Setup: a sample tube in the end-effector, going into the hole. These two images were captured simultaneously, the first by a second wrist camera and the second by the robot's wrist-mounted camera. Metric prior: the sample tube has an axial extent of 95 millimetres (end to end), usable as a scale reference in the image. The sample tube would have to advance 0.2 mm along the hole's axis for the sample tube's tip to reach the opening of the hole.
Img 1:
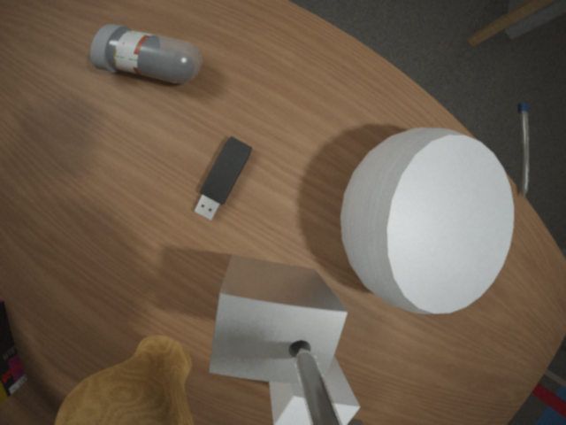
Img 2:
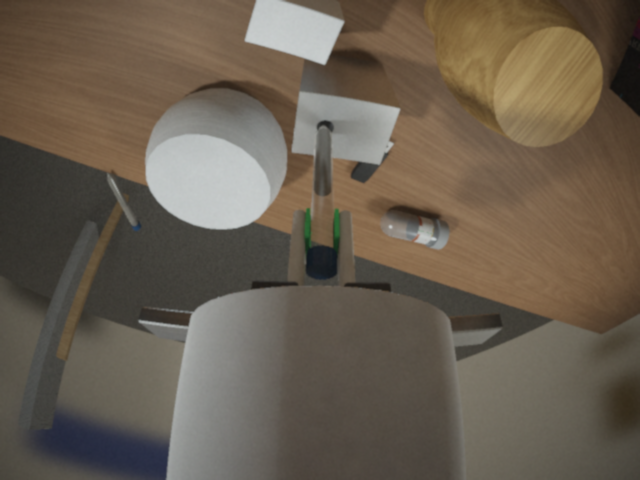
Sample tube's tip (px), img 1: [302, 350]
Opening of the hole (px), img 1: [299, 349]
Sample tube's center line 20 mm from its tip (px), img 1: [310, 376]
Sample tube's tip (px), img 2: [323, 126]
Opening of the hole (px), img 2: [325, 127]
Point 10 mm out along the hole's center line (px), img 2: [325, 137]
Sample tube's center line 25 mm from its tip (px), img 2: [323, 152]
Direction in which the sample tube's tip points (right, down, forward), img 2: [0.03, -0.80, 0.60]
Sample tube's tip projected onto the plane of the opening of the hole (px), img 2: [323, 126]
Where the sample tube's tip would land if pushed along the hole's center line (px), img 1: [302, 350]
